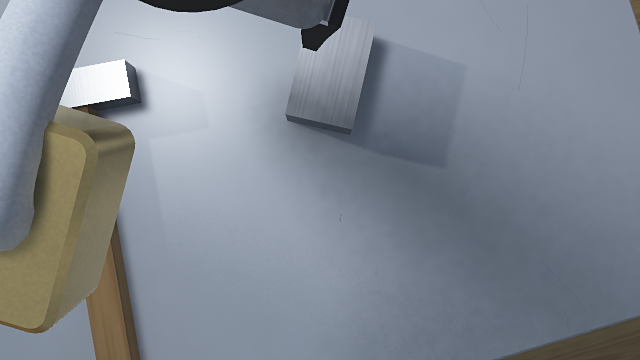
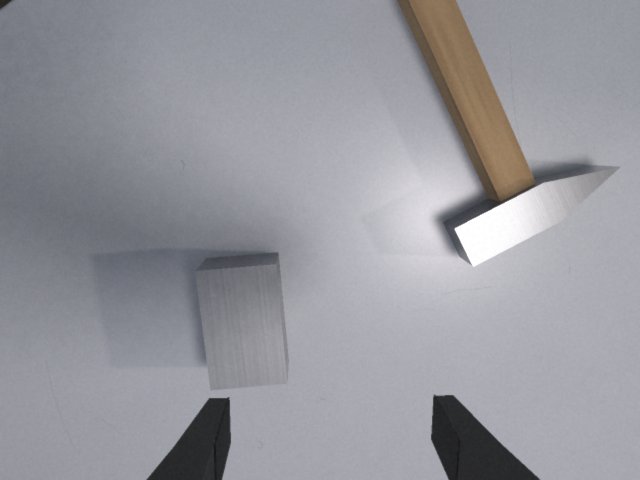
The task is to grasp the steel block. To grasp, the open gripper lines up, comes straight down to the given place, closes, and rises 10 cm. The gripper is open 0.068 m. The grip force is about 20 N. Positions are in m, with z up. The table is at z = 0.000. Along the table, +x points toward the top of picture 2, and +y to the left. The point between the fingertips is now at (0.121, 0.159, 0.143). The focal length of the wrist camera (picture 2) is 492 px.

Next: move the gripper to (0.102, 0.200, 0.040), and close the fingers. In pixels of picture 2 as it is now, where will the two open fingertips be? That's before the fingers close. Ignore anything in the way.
(181, 348) and (306, 347)

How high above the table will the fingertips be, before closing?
0.040 m

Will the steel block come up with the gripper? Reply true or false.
false

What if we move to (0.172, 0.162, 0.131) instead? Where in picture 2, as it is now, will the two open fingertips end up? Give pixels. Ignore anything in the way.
(220, 260) and (420, 260)

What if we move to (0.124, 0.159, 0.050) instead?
(255, 315) and (386, 314)

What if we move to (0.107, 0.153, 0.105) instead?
(257, 398) and (419, 396)
